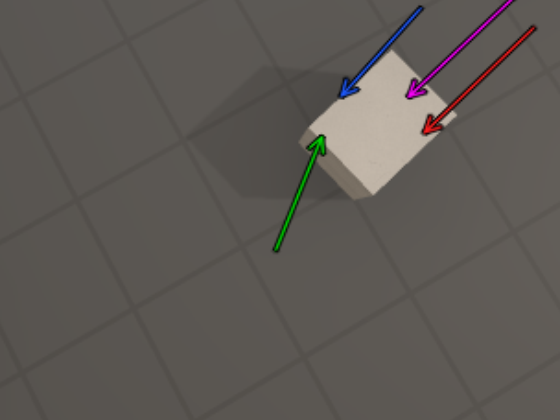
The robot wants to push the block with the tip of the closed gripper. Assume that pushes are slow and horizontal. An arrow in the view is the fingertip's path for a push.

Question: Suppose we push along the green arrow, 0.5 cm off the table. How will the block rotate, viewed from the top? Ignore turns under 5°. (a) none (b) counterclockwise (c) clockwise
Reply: c
